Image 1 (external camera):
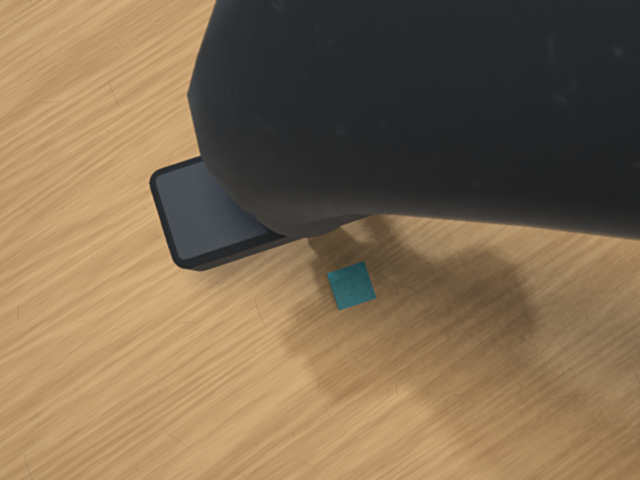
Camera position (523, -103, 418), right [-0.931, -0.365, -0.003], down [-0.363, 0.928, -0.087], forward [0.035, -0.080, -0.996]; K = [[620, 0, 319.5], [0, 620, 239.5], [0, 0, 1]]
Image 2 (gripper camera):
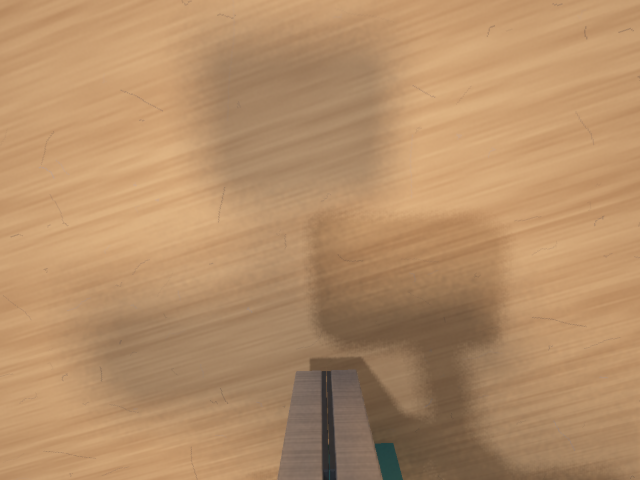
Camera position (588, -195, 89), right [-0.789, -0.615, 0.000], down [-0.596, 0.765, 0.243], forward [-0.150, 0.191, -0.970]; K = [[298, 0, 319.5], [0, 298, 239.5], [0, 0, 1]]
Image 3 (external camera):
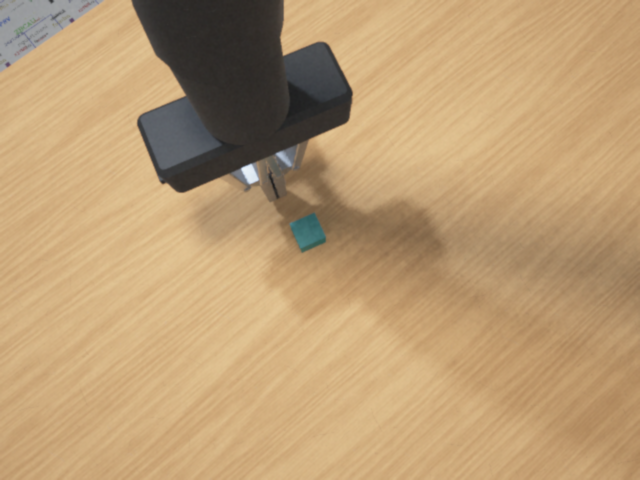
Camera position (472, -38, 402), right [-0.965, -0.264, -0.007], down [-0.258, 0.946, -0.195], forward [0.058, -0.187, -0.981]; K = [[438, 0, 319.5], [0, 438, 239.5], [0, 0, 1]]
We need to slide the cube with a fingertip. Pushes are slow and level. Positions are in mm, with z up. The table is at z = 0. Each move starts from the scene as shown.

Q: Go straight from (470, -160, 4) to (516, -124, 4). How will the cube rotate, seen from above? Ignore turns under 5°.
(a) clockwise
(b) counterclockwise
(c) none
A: b

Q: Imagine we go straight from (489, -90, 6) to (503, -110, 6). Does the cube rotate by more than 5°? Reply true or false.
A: false

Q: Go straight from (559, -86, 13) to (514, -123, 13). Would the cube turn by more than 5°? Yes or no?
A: Yes

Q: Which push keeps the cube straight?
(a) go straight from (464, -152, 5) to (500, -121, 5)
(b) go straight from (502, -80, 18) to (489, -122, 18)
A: (a)
